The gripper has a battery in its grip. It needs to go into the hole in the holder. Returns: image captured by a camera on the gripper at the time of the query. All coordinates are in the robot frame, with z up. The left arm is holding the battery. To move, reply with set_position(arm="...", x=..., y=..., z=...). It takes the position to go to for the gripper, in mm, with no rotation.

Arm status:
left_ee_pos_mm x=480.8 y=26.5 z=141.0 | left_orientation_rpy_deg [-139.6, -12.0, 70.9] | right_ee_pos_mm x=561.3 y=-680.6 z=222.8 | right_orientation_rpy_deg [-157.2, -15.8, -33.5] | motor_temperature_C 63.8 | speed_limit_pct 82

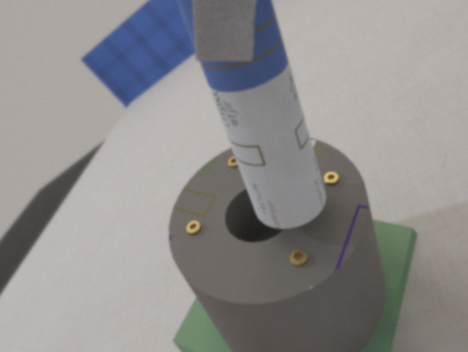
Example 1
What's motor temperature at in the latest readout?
63.8 C
